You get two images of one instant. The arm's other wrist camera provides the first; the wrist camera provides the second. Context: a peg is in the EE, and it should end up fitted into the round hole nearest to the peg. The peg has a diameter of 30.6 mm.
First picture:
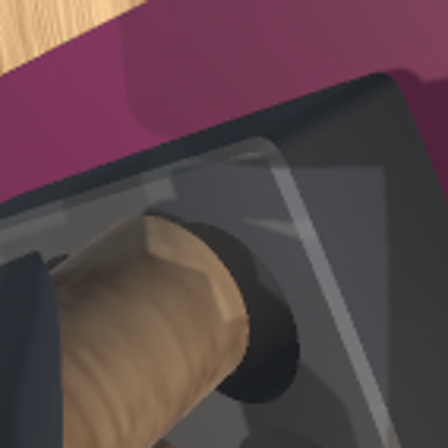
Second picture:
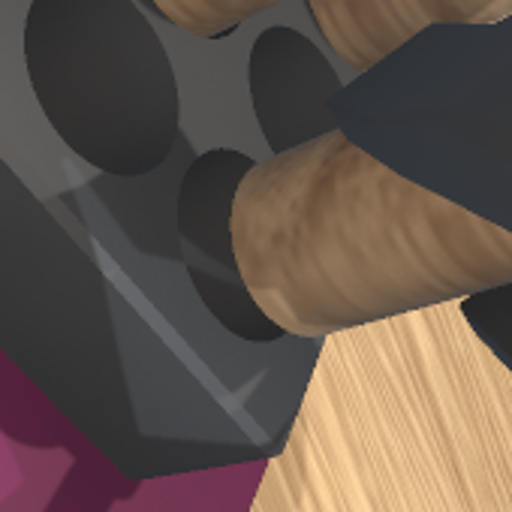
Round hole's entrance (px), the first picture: [221, 315]
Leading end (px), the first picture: [176, 295]
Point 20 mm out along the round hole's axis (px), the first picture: [136, 371]
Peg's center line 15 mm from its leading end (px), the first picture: [120, 341]
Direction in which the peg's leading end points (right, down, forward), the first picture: [0.67, -0.54, 0.52]
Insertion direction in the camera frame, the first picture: [0.75, -0.47, 0.46]
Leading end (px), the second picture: [291, 248]
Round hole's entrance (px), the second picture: [245, 244]
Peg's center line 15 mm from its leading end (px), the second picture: [358, 224]
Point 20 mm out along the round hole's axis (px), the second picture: [344, 210]
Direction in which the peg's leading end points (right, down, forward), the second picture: [-0.58, 0.31, 0.75]
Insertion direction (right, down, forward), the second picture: [-0.67, 0.31, 0.67]
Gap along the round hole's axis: 4.1 mm
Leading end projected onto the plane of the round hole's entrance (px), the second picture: [272, 254]
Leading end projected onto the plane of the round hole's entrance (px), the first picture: [193, 284]
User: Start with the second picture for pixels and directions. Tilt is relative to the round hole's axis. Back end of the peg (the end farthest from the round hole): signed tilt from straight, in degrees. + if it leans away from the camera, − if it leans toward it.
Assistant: -7°
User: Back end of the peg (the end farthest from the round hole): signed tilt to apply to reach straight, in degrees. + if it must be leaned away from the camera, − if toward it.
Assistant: 7°
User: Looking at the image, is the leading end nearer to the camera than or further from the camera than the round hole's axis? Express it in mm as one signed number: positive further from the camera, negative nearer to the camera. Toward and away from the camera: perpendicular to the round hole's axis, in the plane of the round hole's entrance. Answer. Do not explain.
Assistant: 6.3
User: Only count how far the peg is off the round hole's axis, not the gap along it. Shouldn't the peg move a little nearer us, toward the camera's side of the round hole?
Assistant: Yes
